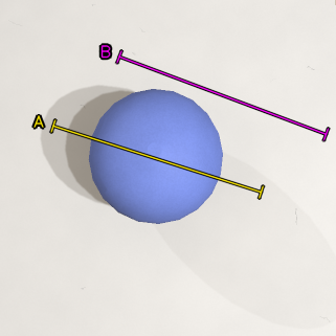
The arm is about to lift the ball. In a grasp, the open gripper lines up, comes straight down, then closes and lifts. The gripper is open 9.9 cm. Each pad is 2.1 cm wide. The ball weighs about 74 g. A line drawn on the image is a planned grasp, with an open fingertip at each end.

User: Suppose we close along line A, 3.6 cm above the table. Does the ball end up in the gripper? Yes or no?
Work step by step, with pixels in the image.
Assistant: Open fingertips: (53, 126) and (261, 192)
Way in: clear.
The fingers overlap it by 2.5 cm from their tips.
Width at the pads: 5.9 cm
Once gripped, the pads press on it about 10° from head-on.
Weight: about 74 g
Center of mass: (155, 156), 0.1 cm horizontally from the middle of where it's gripped
The pads can hold that.
Answer: Yes
